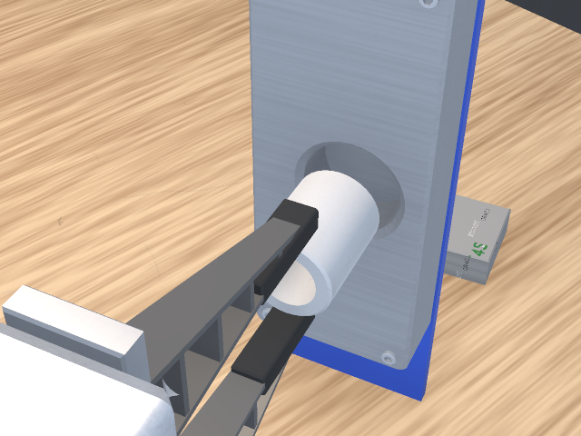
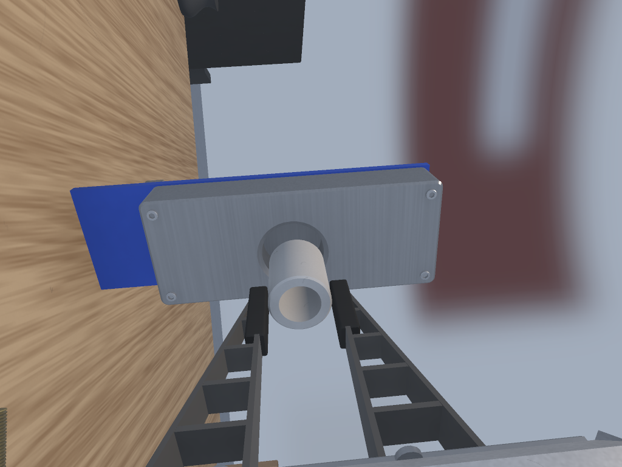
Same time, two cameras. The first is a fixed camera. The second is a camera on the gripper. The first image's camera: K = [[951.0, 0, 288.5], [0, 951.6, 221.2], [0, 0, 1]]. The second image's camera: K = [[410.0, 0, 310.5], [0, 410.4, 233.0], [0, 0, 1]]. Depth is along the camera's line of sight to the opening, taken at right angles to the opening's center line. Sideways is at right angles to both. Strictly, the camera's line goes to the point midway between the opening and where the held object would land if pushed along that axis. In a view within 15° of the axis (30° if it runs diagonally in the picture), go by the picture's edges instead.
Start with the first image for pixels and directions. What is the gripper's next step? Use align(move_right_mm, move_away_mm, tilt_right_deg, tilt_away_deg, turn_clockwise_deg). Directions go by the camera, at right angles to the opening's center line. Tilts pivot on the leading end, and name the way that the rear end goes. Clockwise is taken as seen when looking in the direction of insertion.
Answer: align(0.0, 1.2, 0, 0, 0)

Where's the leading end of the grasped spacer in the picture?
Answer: (337, 208)

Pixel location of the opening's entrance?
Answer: (348, 192)

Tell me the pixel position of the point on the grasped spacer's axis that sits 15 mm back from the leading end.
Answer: (312, 243)

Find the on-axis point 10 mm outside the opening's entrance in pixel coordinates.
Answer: (332, 214)

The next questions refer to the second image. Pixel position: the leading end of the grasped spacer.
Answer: (296, 264)

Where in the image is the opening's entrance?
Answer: (293, 254)

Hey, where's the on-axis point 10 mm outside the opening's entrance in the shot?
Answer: (294, 265)

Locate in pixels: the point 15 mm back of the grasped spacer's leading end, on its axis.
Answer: (298, 282)

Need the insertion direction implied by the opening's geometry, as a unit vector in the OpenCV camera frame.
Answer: [-0.07, -0.42, 0.90]

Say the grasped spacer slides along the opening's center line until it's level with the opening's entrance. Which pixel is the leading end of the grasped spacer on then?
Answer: (295, 255)

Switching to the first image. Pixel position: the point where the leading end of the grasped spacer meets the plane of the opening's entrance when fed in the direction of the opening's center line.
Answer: (350, 190)
